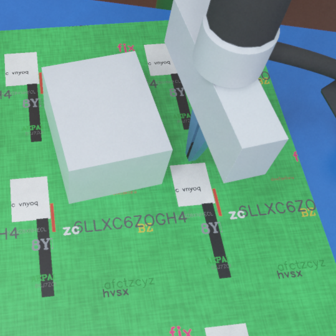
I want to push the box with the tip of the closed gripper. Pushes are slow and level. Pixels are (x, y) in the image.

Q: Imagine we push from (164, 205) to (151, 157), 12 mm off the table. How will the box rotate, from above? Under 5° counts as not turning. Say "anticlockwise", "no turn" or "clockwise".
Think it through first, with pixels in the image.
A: In the image, it goes mostly up.
The center of mass is at (102, 126). Projected to the push's height, it's at (101, 137).
The push's line passes right of the center of mass.
Pushing up, right of the center of mass, turns it counterclockwise.
Answer: anticlockwise
